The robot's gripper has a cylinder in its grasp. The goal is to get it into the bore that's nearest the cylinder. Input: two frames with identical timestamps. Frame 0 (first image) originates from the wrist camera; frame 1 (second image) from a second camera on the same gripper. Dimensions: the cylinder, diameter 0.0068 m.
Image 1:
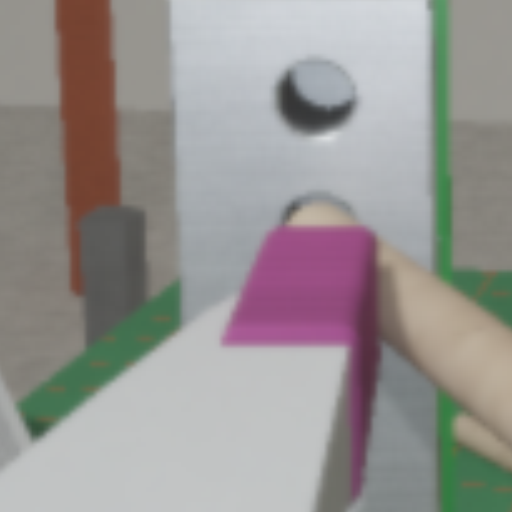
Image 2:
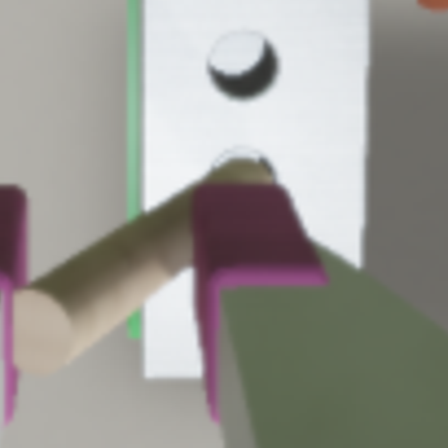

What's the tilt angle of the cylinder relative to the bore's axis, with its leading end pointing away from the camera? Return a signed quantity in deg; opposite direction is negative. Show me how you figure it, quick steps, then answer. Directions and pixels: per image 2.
Leading end at (243, 186)
30 mm back along its center line: (130, 265)
If it were straight, that would be at (275, 279)
The difference has a component of 49.3 px toward the camera
At about 10.84 px/mm, that's 49.3 / 10.84 = 4.5 mm
Its tail end leans asin(4.5 / 30) = 9° that way, so its leading end points away from the camera
Answer: 9
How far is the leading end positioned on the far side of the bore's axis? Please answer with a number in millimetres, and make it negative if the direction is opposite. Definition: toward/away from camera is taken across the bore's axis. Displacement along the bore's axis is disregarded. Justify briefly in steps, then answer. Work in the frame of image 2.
Image 2: leading end at (243, 186), bore at (242, 182)
Image 1: leading end at (317, 238), bore at (318, 233)
Let g be the gap along the axis, d the offset away from image 2's camera, and s the offset to the right in image 2
s ≈ 0.0 mm
In image 2 it looks 0.4 mm out along the axis: 0.28 g + 0.96 d = 0.4
In image 1 it looks 0.5 mm out along the axis: 0.29 g - 0.76 d + 0.58 s = 0.5
Solving: g = 1.6 mm, d = 0.0 mm
Answer: 0.0
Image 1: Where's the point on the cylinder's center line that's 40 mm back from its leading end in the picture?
(505, 382)
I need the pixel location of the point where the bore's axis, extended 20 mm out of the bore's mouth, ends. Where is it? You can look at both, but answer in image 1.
(297, 299)
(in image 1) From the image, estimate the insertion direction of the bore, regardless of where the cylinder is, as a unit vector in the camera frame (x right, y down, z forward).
[-0.02, -0.20, 0.98]
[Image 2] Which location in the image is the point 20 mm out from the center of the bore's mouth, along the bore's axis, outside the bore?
(262, 238)
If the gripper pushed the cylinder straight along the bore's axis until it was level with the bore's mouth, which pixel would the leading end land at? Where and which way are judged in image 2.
(242, 182)
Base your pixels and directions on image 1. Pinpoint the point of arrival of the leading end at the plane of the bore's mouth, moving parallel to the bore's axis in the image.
(319, 233)
